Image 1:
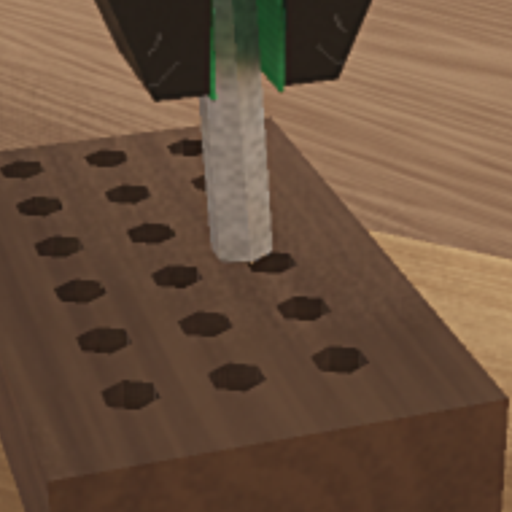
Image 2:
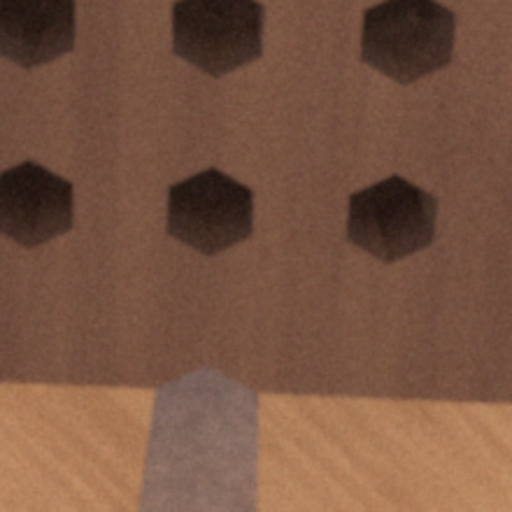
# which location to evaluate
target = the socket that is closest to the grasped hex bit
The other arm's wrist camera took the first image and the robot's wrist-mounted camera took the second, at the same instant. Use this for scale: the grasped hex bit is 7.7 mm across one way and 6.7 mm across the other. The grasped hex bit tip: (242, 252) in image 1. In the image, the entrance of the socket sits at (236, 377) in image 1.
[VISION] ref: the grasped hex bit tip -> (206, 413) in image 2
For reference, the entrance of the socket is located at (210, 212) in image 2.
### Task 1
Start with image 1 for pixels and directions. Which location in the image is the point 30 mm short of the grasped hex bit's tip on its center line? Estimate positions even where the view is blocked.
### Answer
(224, 13)
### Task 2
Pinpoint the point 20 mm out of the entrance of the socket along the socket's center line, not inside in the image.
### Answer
(232, 237)
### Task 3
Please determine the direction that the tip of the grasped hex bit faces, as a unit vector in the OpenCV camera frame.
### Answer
[0.05, 0.86, 0.50]
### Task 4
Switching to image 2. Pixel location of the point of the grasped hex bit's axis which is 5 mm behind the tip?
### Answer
(202, 462)
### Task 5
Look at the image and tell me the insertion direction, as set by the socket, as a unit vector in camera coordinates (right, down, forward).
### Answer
[0.02, -0.30, 0.95]
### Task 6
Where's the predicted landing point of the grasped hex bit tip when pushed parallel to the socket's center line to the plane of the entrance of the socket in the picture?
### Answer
(208, 257)
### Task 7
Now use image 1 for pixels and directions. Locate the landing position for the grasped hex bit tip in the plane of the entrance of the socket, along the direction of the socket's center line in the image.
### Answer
(245, 391)
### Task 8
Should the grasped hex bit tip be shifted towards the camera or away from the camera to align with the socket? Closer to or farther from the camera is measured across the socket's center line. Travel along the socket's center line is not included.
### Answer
away
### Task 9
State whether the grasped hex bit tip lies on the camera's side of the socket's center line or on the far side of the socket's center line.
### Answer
camera's side
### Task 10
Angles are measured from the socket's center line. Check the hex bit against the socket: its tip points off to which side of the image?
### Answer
Right
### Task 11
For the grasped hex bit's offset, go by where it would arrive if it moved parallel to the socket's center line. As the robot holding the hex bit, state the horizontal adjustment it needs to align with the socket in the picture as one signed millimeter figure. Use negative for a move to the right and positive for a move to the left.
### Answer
+1 mm
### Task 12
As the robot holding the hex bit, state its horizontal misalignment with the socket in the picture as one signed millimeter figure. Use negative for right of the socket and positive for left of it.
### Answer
-1 mm
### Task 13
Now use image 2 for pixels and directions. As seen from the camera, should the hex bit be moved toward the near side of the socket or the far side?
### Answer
near
